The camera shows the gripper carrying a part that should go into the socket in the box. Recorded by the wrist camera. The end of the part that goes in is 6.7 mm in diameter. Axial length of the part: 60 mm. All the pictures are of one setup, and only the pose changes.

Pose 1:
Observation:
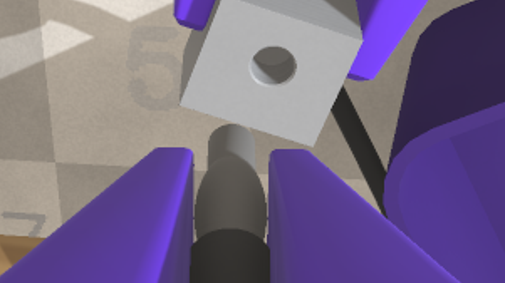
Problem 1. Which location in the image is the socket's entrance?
(272, 66)
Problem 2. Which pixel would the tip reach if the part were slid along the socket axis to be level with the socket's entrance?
(232, 66)
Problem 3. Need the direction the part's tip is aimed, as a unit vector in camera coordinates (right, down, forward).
[0.02, -0.51, 0.86]

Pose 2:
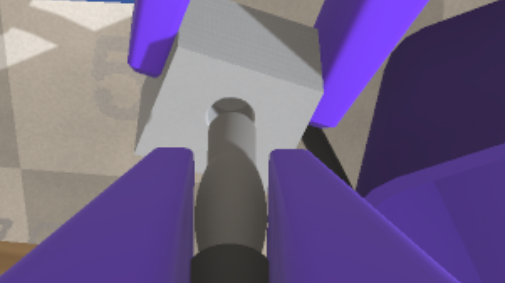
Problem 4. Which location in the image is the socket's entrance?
(230, 117)
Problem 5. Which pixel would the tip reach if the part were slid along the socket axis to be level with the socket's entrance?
(232, 81)
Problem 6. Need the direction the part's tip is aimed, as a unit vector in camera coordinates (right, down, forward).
[0.02, -0.63, 0.78]

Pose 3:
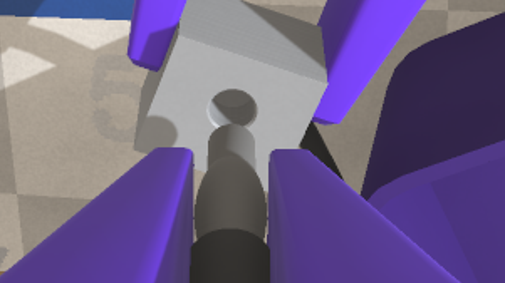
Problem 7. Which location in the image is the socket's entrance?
(232, 110)
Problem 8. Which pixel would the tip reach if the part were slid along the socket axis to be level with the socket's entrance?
(232, 110)
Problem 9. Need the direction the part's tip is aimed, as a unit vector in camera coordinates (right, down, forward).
[0.02, -0.51, 0.86]

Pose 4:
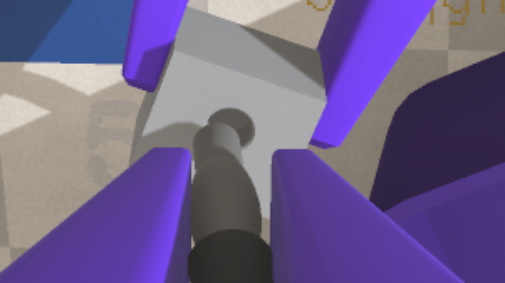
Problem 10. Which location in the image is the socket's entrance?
(228, 130)
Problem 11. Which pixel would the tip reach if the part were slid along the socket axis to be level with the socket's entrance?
(216, 131)
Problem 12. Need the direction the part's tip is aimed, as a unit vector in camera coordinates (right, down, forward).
[-0.06, -0.52, 0.85]

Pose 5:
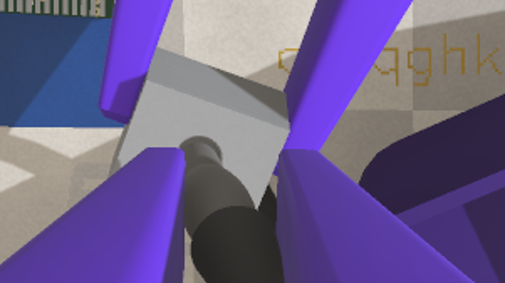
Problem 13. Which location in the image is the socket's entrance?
(198, 158)
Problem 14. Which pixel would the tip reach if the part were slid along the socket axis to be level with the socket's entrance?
(198, 133)
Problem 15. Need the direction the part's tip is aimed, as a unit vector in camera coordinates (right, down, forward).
[-0.19, -0.32, 0.93]

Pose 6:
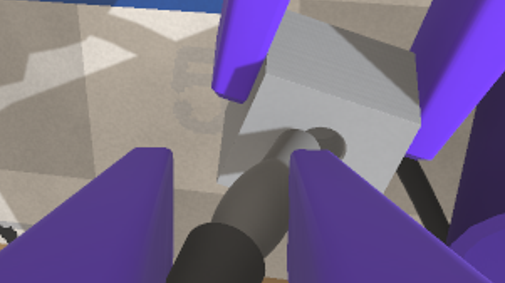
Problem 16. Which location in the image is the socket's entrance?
(319, 148)
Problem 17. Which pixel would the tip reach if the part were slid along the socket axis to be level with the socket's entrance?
(299, 143)
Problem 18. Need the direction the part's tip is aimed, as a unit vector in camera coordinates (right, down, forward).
[0.39, -0.46, 0.80]

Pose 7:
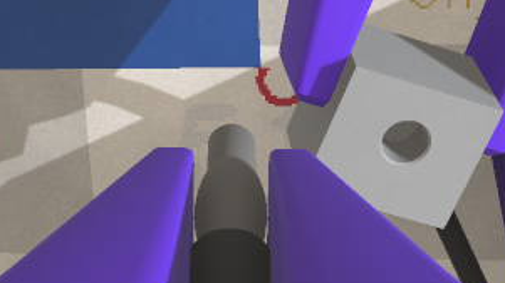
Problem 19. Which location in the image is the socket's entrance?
(405, 143)
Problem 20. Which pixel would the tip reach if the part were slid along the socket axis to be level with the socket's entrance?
(231, 141)
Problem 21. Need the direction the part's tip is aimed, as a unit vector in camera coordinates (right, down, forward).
[0.02, -0.51, 0.86]

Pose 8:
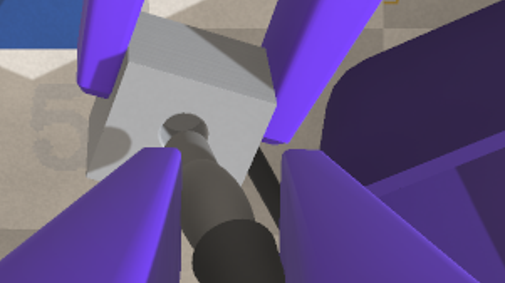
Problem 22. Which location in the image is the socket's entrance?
(183, 134)
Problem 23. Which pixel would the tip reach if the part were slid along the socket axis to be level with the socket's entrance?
(183, 118)
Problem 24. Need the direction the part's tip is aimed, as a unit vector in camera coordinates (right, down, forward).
[-0.24, -0.43, 0.87]
